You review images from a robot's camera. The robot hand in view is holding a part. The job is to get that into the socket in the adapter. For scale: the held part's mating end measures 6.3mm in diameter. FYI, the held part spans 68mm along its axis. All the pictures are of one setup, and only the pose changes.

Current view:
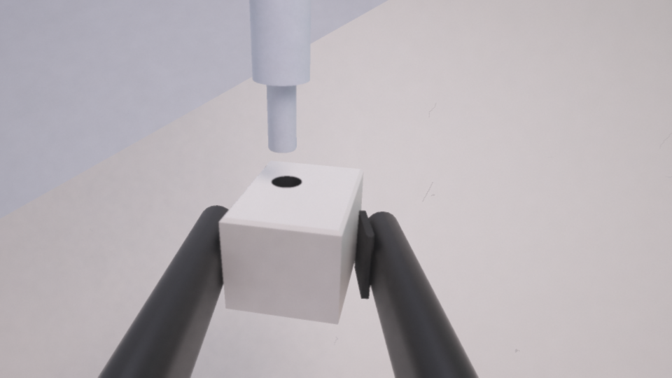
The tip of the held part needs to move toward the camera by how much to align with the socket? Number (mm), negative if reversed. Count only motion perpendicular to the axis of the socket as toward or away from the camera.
-1.0

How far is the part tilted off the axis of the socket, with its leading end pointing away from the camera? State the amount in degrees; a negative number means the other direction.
1

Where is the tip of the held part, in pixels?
(282, 148)

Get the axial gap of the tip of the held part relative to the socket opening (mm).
8.6 mm

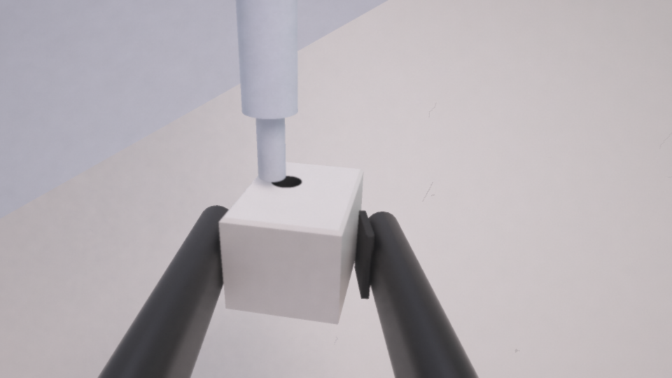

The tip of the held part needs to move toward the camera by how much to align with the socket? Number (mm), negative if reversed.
-0.9

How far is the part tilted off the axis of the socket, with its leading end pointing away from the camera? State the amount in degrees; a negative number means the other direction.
0

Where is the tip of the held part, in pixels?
(272, 176)

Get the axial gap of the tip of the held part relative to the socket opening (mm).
1.7 mm

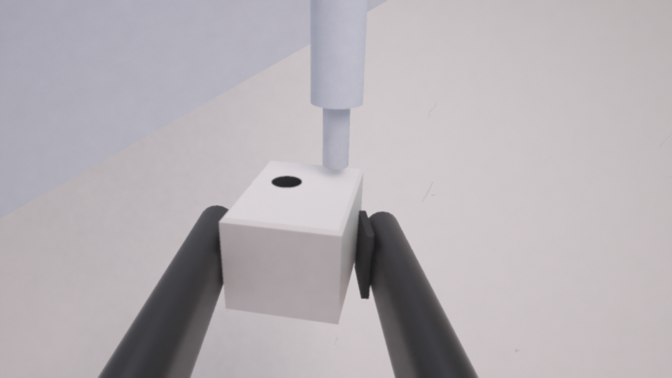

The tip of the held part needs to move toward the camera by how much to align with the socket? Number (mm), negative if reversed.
5.1

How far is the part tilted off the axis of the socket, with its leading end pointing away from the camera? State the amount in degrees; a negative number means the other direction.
0

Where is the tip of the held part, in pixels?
(335, 165)

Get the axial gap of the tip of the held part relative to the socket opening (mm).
2.2 mm

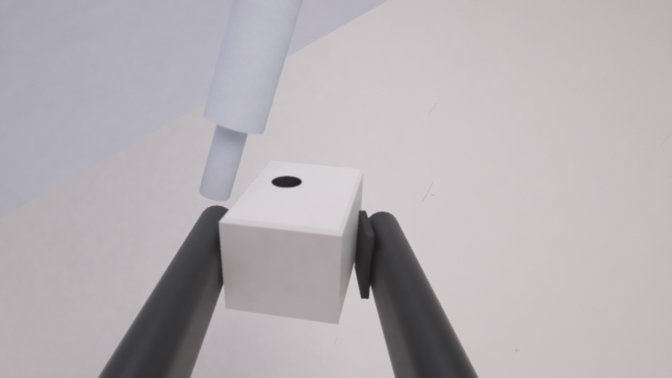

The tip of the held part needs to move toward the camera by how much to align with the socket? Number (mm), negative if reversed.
-11.8

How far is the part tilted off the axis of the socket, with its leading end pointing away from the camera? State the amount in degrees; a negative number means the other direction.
-5

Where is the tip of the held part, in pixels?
(214, 195)

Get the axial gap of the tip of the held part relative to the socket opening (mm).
2.8 mm

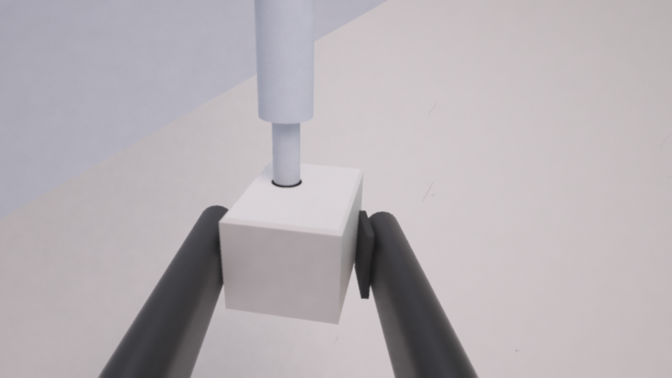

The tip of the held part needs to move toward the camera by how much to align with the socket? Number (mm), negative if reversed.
0.0

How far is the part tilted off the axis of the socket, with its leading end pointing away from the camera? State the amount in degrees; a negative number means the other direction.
0

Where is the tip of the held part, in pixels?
(286, 180)

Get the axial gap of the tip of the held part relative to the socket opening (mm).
0.4 mm

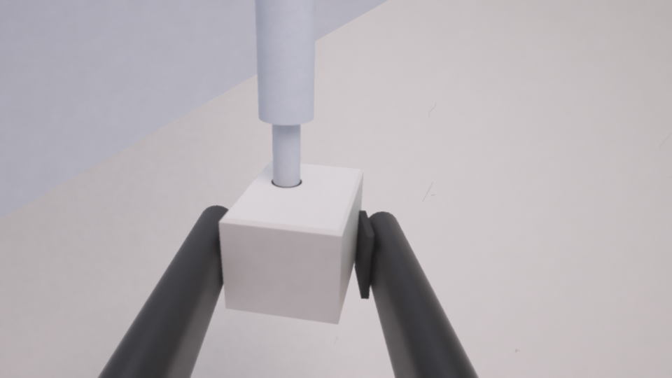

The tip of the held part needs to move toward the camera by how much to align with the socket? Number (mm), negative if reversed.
-0.4

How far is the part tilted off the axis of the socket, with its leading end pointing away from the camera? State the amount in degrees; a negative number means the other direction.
0

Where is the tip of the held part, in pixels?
(286, 181)

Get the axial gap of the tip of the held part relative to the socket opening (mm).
0.2 mm
